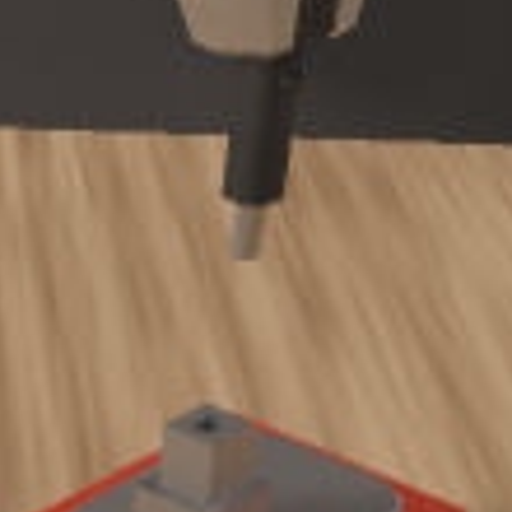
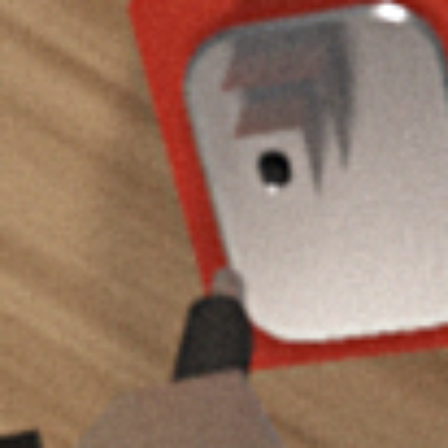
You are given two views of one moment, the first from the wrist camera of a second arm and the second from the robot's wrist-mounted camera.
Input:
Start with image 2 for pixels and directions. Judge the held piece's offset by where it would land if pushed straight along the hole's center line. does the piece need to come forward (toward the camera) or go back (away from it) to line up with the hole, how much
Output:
forward, 1.3 mm

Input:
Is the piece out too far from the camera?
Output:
Yes

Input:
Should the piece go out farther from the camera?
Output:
No

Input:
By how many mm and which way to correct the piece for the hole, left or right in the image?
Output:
1.7 mm right

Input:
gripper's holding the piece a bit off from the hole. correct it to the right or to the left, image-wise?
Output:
to the right

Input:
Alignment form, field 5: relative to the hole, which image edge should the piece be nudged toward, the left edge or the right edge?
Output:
Right edge
